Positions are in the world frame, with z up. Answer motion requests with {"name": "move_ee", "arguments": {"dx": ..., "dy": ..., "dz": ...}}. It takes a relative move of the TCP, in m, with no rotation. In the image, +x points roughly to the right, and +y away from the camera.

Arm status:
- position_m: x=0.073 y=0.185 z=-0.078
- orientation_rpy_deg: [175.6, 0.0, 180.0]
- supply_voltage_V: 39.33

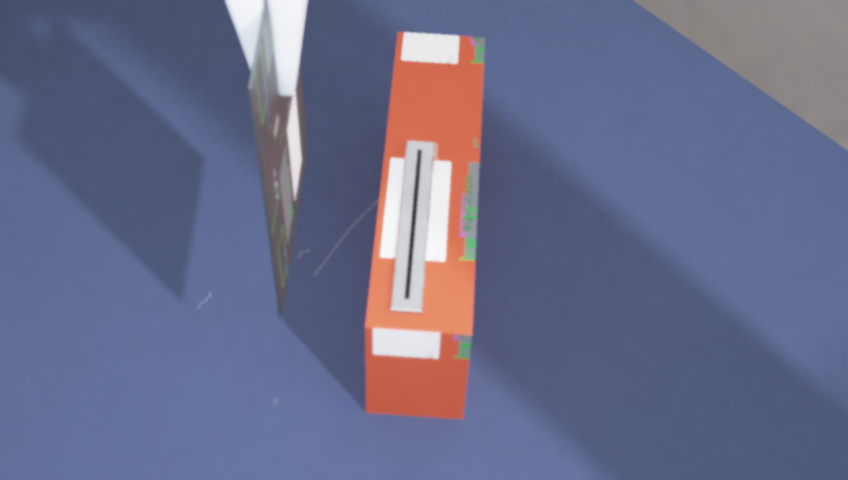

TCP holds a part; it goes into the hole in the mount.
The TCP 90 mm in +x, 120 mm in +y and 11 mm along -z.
{"name": "move_ee", "arguments": {"dx": 0.090, "dy": 0.120, "dz": -0.011}}
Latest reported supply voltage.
39.33 V
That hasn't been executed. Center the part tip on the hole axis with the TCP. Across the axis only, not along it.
{"name": "move_ee", "arguments": {"dx": 0.031, "dy": 0.015, "dz": 0.000}}
